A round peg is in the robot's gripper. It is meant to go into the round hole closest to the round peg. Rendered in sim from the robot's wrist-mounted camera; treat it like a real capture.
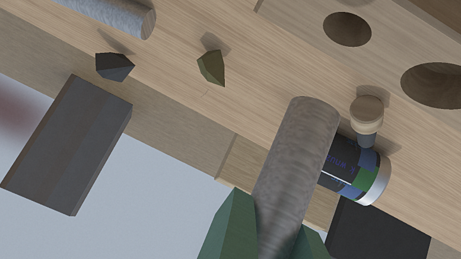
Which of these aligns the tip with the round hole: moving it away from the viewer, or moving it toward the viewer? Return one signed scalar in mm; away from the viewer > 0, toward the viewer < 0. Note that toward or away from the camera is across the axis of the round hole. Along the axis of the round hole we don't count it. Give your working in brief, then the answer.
Tip at [314, 110], round hole at [346, 30]
Gap along the axis ≈ 36.8 mm
Pushed straight in, it lands at [346, 30]
Its miss has a component of 0.2 px away from the viewer
Scale that way ≈ 1.74 px/mm
Offset = 0.2 / 1.74 = 0.1 mm
Answer: -0.1
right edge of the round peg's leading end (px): [340, 120]
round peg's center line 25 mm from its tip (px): [289, 174]
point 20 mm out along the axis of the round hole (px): [330, 72]
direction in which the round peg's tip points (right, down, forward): [0.38, -0.88, 0.28]
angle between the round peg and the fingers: 50°
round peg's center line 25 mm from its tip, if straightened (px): [290, 173]
